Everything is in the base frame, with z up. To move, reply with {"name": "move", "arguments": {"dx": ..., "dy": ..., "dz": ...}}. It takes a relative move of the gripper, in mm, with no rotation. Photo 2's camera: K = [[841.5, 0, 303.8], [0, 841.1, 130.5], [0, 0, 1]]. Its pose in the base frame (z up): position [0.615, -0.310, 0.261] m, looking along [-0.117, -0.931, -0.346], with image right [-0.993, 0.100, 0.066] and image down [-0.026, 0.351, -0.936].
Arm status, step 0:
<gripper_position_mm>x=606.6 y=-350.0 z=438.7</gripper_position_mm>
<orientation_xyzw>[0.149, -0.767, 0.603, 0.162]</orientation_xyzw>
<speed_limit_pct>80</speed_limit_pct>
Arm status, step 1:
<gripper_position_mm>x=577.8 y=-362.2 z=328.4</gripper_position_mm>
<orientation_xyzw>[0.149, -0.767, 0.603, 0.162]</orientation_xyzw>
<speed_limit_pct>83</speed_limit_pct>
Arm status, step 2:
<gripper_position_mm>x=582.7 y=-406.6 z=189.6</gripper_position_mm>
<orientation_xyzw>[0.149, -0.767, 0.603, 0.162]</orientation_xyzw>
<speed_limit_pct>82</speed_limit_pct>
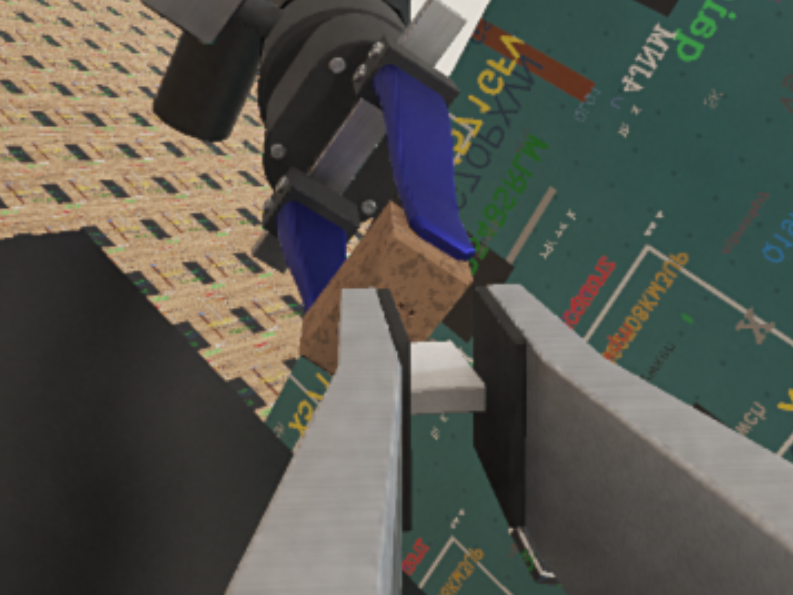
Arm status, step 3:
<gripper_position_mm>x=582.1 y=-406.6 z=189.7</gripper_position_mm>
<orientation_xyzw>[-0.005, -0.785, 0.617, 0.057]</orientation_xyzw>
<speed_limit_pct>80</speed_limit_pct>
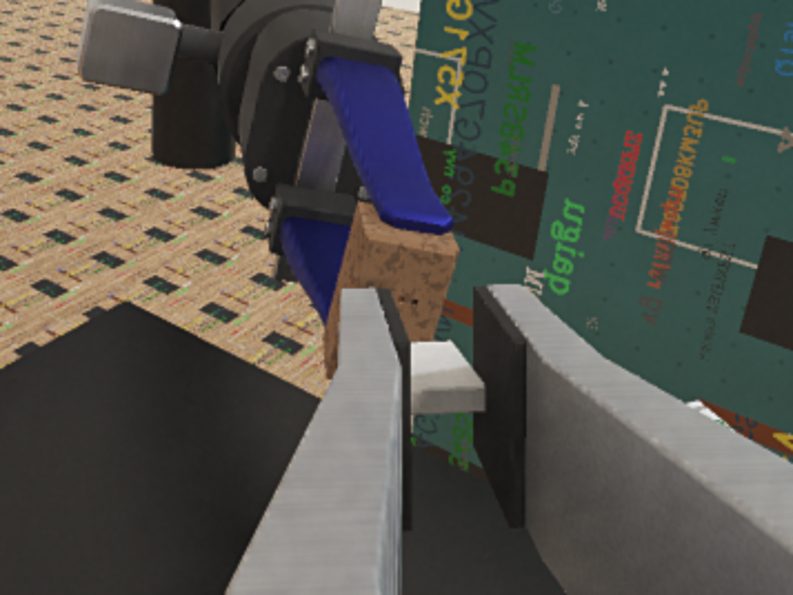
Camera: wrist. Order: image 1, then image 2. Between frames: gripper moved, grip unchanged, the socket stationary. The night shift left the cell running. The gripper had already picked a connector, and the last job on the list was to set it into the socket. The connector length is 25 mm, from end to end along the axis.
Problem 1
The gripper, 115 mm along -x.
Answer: {"name": "move", "arguments": {"dx": -115.0, "dy": 0.0, "dz": 0.0}}

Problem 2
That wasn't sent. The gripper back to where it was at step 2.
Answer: {"name": "move", "arguments": {"dx": 0.6, "dy": 0.0, "dz": -0.1}}
